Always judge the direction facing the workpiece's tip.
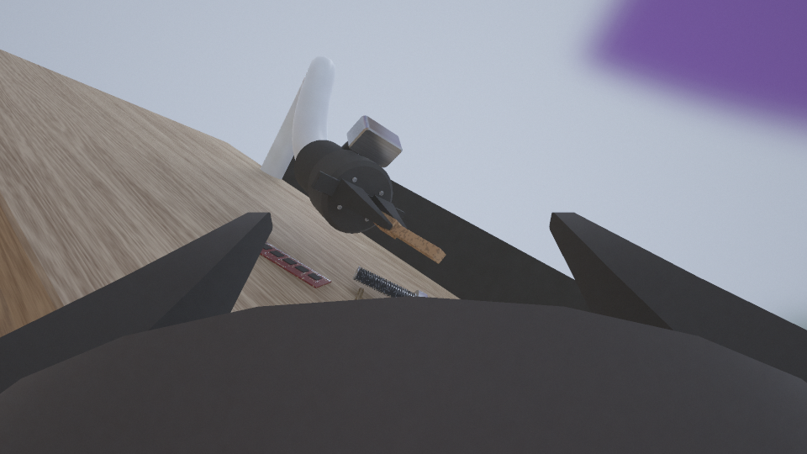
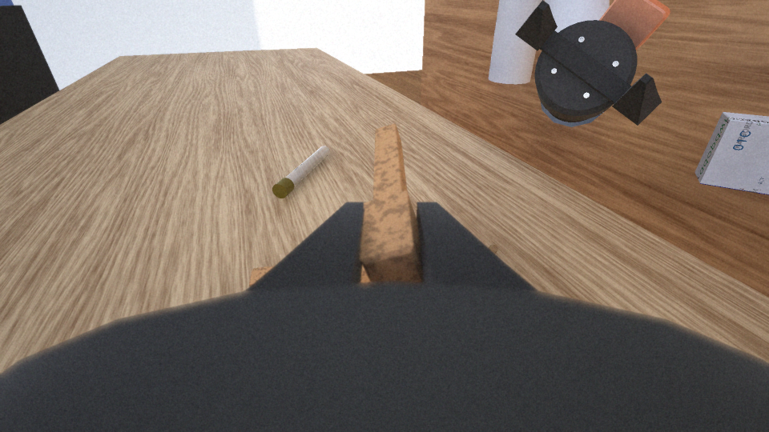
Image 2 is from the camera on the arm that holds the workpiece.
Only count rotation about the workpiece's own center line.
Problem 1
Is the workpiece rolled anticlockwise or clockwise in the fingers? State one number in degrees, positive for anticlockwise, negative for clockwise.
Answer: -18

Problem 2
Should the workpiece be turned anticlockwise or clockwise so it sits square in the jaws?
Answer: anticlockwise
